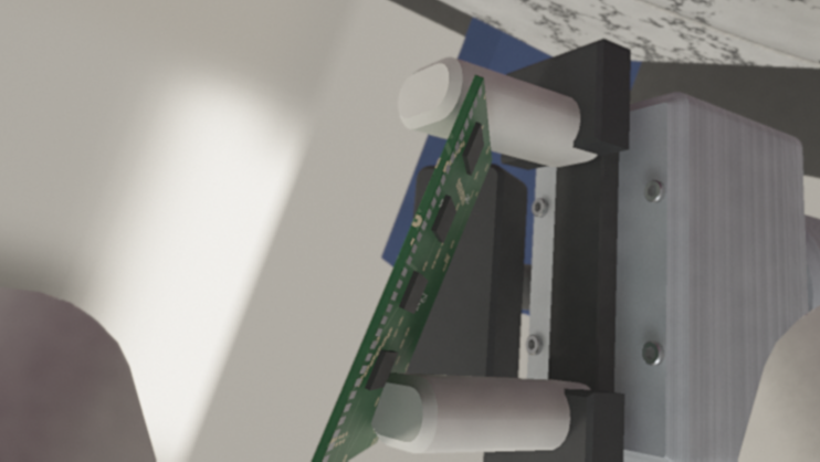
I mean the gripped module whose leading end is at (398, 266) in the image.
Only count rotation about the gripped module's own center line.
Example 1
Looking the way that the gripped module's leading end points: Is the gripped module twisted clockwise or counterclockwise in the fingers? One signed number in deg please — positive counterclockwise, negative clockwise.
18

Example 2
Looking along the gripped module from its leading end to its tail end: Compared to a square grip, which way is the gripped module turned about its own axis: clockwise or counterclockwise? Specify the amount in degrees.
clockwise, 18°

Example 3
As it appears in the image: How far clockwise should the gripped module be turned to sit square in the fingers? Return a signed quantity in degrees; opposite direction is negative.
-18

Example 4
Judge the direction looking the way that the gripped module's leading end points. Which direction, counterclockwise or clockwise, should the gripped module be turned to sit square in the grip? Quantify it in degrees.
clockwise, 18°
